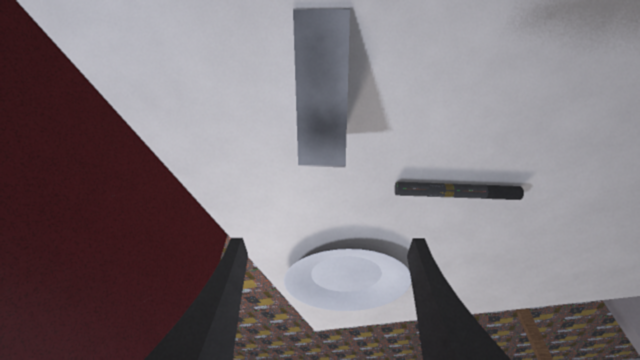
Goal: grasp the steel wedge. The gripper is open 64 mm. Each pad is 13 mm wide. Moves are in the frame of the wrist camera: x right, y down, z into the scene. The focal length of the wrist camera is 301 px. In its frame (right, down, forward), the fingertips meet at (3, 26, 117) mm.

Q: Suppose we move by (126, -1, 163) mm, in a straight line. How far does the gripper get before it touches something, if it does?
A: All the way
